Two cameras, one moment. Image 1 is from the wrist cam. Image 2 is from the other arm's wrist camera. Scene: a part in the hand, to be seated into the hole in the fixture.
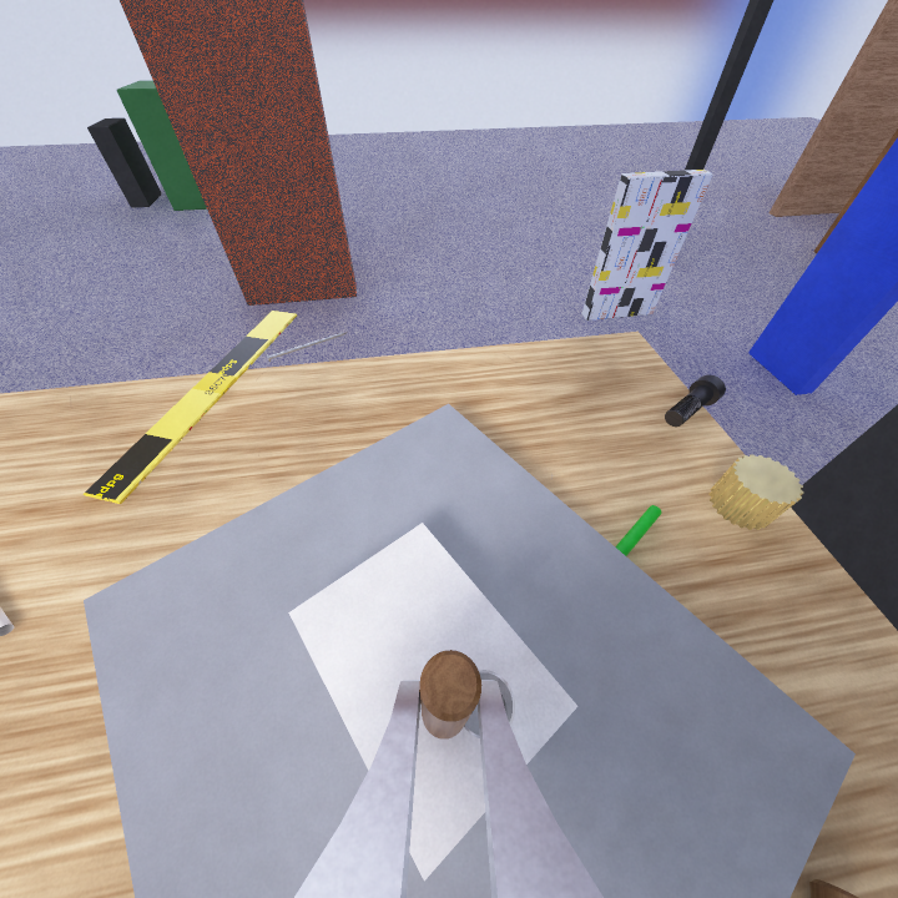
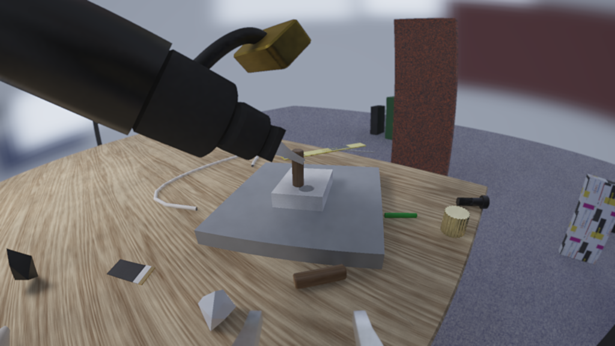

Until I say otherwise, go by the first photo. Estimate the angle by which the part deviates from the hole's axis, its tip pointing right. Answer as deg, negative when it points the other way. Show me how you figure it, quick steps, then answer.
Tip at (444, 711)
30 mm back along its center line: (449, 689)
If it were straight, that would be at (442, 690)
The difference has a component of 6.6 px right
At about 5.06 px/mm, that's 6.6 / 5.06 = 1.3 mm
Its upper end leans asin(1.3 / 30) = 2° that way, so its tip points left
Answer: -2
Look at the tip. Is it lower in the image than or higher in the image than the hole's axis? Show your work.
Tip at (444, 711), hole at (485, 703)
Gap along the axis ≈ 0.4 mm
Pushed straight in, it lands at (444, 711)
Its miss has a component of 8.4 px toward the bottom of the picture
Scale that way ≈ 4.61 px/mm
Offset = 8.4 / 4.61 = 1.8 mm
Answer: Lower
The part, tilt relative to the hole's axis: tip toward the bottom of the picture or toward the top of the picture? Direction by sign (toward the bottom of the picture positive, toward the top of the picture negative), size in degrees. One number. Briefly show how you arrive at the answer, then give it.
Tip at (444, 711)
30 mm back along its center line: (449, 689)
If it were straight, that would be at (442, 690)
The difference has a component of 0.5 px toward the top of the picture
At about 5.88 px/mm, that's 0.5 / 5.88 = 0.1 mm
Its upper end leans asin(0.1 / 30) = 0° that way
Answer: 0
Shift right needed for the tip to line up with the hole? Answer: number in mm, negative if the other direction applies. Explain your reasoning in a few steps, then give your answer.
Tip at (444, 711), hole at (485, 703)
Gap along the axis ≈ 0.4 mm
Pushed straight in, it lands at (444, 711)
Its miss has a component of 41.7 px left
Scale that way ≈ 3.87 px/mm
Offset = 41.7 / 3.87 = 10.8 mm
Answer: +10.8
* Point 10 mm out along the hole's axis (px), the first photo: (488, 696)
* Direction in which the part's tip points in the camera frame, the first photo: [-0.04, 0.65, 0.75]
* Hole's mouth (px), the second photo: (306, 188)
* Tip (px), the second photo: (298, 185)
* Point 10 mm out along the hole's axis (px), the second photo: (306, 178)
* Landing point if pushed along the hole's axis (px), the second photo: (298, 185)
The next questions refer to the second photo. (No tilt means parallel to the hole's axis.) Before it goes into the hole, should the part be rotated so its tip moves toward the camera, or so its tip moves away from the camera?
It should be rotated so its tip moves toward the camera.
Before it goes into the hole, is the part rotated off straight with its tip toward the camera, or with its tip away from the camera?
It's rotated with its tip away from the camera.
